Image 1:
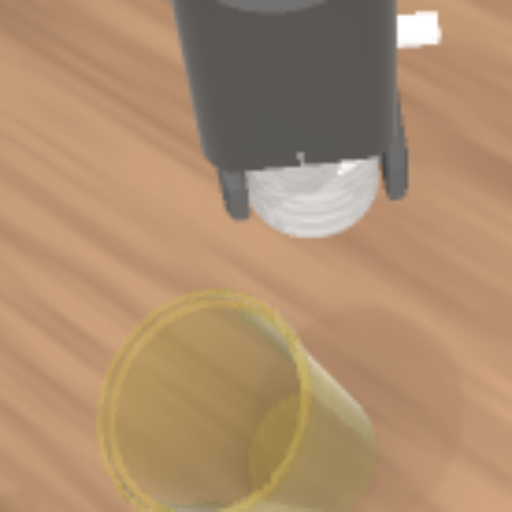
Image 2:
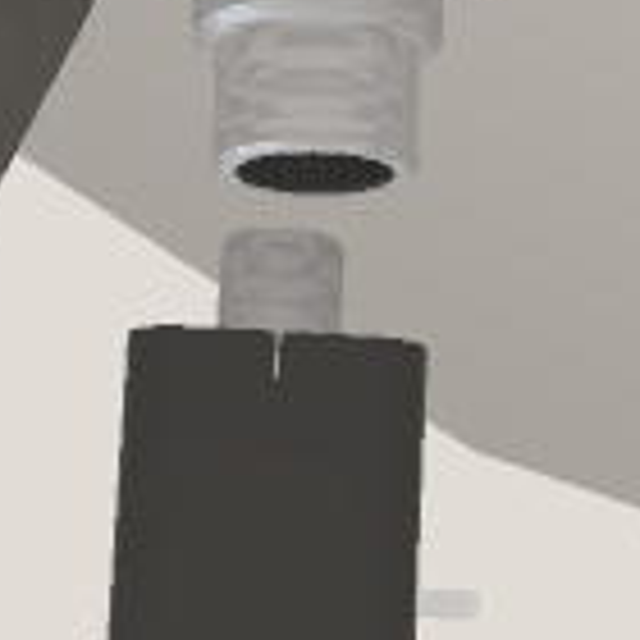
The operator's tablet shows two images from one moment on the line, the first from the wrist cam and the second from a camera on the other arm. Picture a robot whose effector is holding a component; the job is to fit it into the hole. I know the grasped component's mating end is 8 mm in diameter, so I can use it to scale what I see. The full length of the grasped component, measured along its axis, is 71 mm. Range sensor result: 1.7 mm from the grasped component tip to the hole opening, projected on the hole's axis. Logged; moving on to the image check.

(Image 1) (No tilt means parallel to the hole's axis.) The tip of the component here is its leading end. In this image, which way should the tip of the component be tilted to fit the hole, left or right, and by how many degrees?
Left, 2.0 degrees

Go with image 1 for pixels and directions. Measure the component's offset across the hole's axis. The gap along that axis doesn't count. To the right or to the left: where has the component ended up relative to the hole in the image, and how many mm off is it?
To the left, 1.0 mm

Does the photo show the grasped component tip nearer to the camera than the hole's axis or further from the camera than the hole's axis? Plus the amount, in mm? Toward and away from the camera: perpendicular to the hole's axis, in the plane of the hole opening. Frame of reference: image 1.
nearer, 10.8 mm

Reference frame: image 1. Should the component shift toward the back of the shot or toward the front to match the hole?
Toward the back
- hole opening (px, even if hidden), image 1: (309, 76)
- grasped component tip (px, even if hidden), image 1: (301, 161)
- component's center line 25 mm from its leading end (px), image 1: (287, 32)
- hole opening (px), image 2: (315, 174)
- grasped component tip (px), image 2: (283, 242)
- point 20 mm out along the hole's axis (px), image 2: (309, 500)
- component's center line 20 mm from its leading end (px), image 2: (266, 547)
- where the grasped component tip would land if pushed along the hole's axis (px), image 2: (283, 216)
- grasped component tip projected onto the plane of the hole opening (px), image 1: (301, 169)

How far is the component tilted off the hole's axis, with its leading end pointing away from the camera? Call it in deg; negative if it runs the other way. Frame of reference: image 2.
0.5
